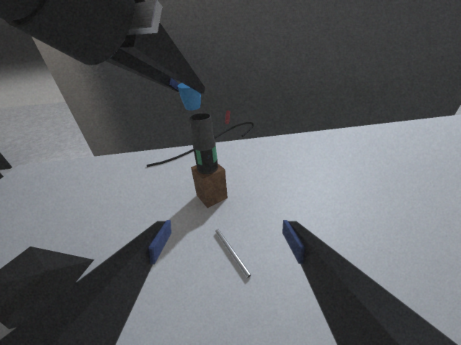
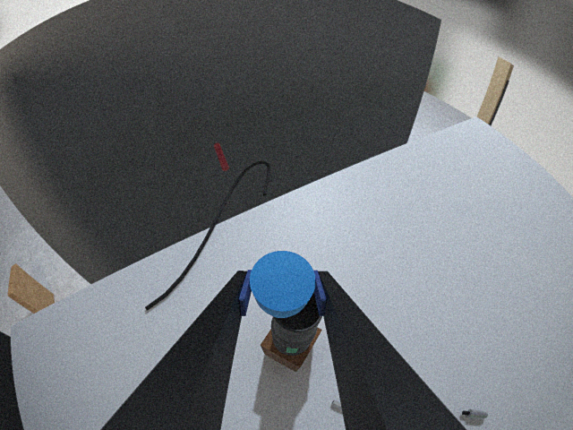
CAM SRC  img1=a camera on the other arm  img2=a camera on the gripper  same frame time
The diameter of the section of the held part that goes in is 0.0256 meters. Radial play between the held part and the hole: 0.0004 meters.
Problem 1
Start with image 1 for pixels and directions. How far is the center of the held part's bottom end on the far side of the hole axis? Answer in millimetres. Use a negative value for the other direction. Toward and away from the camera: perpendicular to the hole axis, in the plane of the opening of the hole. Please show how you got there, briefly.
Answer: Image 1: bottom at (192, 107), hole at (200, 116)
Image 2: bottom at (281, 299), hole at (298, 307)
Let g be the gap along the axis, d the offset away from image 1's camera, and s the offset to the right in image 1
s ≈ -7.7 mm
In image 1 it looks 12.7 mm out along the axis: 0.94 g + 0.33 d = 12.7
In image 2 it looks -9.2 mm across the axis (right is positive): -0.74 d + 0.68 s = -9.2
Solving: g = 11.6 mm, d = 5.4 mm
Answer: 5.4

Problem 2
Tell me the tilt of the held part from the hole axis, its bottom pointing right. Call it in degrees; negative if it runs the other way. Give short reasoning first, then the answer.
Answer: Bottom at (192, 107)
20 mm back along its center line: (189, 91)
If it were straight, that would be at (190, 91)
The difference has a component of 0.4 px left
At about 0.8 px/mm, that's 0.4 / 0.8 = 0.5 mm
Its back end leans asin(0.5 / 20) = 1° that way, so its bottom points right
Answer: 1
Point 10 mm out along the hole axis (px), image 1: (199, 109)
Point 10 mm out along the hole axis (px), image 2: (299, 301)
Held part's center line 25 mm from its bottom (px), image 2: (282, 282)
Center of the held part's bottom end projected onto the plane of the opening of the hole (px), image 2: (281, 307)
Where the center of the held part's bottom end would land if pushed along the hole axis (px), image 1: (194, 115)

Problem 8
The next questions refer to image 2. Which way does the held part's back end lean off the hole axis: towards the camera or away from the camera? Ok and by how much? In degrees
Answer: Towards, 4°

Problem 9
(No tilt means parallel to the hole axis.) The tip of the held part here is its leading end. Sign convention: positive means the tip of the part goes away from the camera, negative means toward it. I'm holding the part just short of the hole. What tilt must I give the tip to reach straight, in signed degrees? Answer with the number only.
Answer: -4
